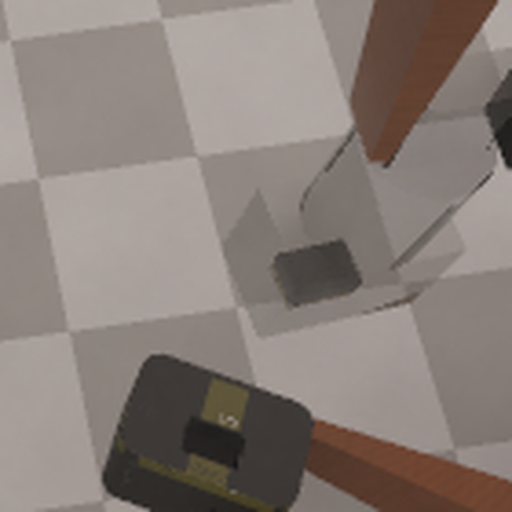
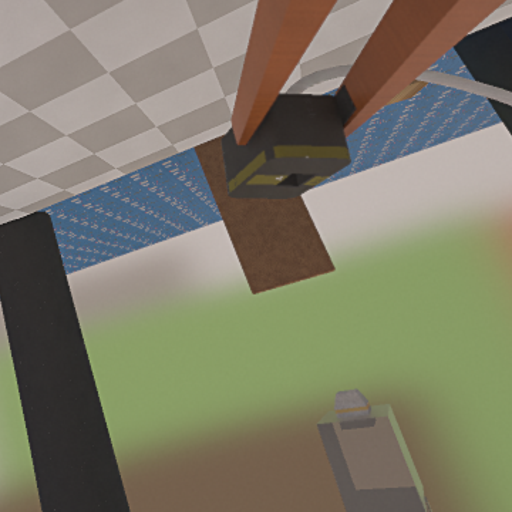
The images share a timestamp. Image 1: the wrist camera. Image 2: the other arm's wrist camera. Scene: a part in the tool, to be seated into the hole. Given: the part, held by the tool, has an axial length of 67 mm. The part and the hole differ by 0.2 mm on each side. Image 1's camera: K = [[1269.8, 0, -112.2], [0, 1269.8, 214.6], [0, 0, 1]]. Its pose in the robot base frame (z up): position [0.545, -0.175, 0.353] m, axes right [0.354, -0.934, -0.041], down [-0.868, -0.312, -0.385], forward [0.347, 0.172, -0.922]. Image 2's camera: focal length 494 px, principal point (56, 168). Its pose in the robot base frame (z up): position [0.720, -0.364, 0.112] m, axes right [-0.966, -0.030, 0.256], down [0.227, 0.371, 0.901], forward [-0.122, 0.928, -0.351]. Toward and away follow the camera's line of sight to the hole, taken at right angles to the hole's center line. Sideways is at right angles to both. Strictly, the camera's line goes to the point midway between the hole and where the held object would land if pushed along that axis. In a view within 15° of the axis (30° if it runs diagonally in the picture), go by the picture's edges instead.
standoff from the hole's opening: 65.3 mm
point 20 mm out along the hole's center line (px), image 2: (306, 238)
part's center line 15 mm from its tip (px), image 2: (368, 449)

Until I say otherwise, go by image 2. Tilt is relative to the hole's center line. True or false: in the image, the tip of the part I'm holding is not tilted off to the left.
False
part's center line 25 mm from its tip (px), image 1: (356, 224)

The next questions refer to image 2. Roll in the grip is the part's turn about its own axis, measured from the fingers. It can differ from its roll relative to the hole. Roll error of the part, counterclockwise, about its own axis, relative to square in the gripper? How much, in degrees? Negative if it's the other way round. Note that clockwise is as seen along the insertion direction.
13.5

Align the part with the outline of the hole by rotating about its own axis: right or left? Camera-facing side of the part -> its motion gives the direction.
right

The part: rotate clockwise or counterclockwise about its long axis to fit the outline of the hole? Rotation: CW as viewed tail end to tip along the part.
clockwise

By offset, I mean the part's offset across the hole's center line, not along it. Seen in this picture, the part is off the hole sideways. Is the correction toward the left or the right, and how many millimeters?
Toward the left, 2.9 mm
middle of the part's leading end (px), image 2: (346, 391)
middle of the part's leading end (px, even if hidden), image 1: (303, 288)
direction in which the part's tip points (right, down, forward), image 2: [-0.16, -0.90, 0.41]
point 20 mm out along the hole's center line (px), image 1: (238, 397)
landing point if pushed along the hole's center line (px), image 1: (207, 455)
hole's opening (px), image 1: (213, 442)
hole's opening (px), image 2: (295, 180)
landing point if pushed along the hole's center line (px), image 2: (305, 181)

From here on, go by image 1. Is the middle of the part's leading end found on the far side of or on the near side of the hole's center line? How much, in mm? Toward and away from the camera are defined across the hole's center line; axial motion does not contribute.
3.7 mm to the near side

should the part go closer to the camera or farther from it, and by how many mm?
farther from the camera, 3.7 mm
